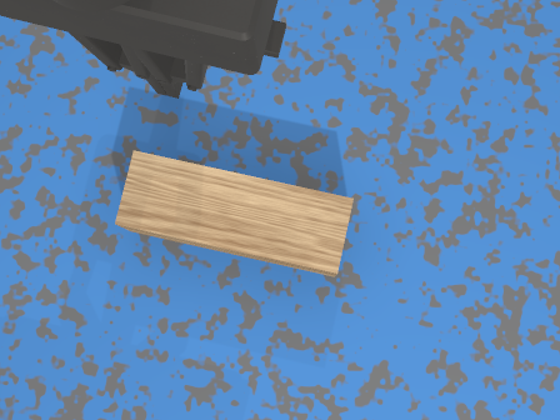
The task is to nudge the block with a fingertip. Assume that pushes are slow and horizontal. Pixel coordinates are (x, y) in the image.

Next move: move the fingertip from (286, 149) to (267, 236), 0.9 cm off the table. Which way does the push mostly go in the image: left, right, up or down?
down

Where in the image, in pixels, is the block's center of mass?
(237, 215)

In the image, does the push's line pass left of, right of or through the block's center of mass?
Right of it

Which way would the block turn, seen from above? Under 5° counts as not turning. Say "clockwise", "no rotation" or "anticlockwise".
clockwise
